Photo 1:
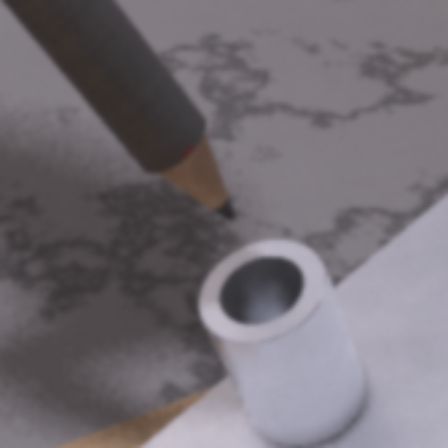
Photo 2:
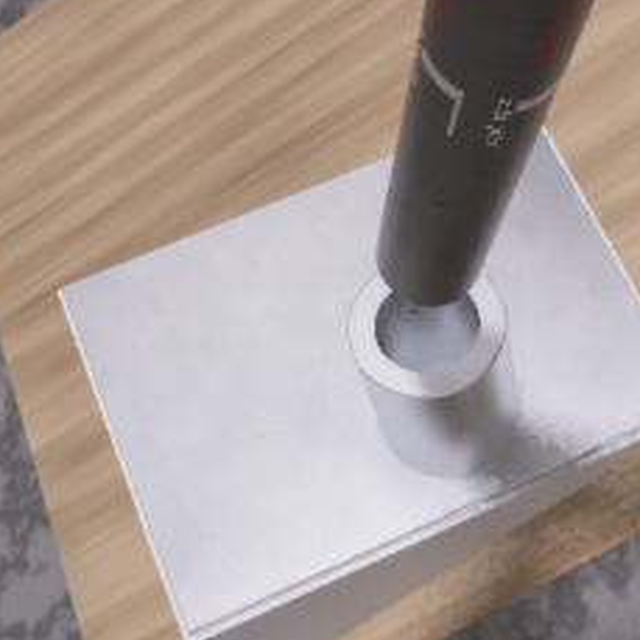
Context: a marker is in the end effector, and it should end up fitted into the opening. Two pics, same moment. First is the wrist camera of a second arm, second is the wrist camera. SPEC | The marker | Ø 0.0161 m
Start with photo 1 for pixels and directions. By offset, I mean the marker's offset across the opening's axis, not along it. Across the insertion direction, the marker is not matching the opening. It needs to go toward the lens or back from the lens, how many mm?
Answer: Toward the lens, 6.0 mm.

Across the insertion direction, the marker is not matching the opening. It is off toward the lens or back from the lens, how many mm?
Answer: Back from the lens, 6.0 mm.

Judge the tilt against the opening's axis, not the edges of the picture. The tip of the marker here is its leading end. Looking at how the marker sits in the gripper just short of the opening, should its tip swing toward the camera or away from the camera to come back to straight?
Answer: Its tip should swing 8° away from the camera.

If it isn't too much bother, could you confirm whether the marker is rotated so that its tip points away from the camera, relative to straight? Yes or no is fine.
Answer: No

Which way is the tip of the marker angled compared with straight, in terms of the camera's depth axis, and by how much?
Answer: Toward the camera, 8°

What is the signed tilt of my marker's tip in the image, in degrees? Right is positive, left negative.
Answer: 13°
